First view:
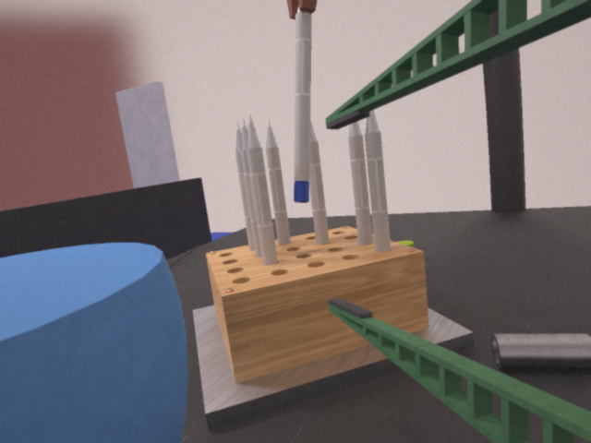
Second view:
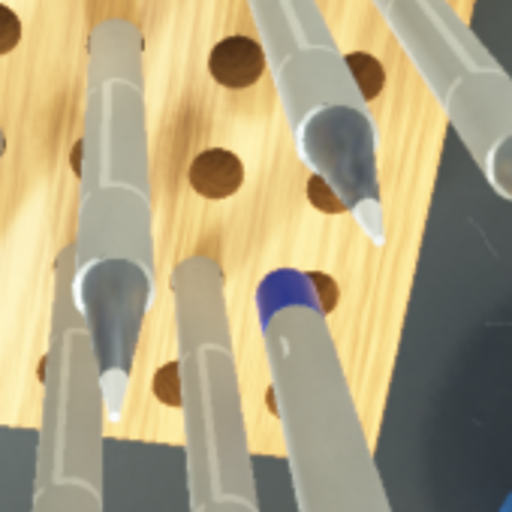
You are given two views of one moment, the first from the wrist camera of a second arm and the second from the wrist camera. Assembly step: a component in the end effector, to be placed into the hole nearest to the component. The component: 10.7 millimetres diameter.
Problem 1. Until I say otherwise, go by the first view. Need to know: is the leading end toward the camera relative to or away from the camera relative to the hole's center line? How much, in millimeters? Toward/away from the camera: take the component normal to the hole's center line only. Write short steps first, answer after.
The first view: leading end at (301, 202), hole at (303, 256)
The second view: leading end at (285, 295), hole at (216, 174)
Let g be the gap along the axis, d the offset away from the first view's camera, and s the offset to the right in the first view
s ≈ 3.1 mm
In the first view it looks 36.4 mm out along the axis: 0.96 g + 0.27 d = 36.4
In the second view it looks 8.1 mm across the axis (right is positive): -0.81 d + 0.59 s = 8.1
Solving: g = 40.1 mm, d = -7.7 mm
=> 7.7 mm toward

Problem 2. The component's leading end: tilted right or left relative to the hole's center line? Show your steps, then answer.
Leading end at (301, 202)
50 mm back along its center line: (302, 128)
If it were straight, that would be at (292, 128)
The difference has a component of 10.1 px right
At about 1.49 px/mm, that's 10.1 / 1.49 = 6.8 mm
Its rear end leans asin(6.8 / 50) = 8° that way, so its leading end points left
=> Left

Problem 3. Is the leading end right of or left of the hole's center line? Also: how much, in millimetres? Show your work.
Leading end at (301, 202), hole at (303, 256)
Gap along the axis ≈ 39.9 mm
Pushed straight in, it lands at (308, 258)
Its miss has a component of 4.3 px right
Scale that way ≈ 1.4 px/mm
Offset = 4.3 / 1.4 = 3.1 mm
=> 3.1 mm right

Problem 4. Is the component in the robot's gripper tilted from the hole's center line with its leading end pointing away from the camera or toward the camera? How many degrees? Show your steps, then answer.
If it were straight, the component would be seen about 83° from end-on
It's seen about 88° from end-on
Its rear end leans 88 - 83 = 5° away from the camera, so its leading end points toward the camera
=> 5° toward
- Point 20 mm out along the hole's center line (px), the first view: (300, 229)
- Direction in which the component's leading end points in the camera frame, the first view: [-0.01, 1.00, 0.07]
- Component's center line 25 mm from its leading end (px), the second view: (306, 372)
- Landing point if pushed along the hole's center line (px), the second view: (256, 176)

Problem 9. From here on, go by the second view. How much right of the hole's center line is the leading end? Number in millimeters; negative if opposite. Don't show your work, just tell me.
8.0

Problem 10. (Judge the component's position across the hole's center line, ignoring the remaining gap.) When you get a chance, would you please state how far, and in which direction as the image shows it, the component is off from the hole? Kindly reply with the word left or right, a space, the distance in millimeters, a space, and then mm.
right 8.0 mm
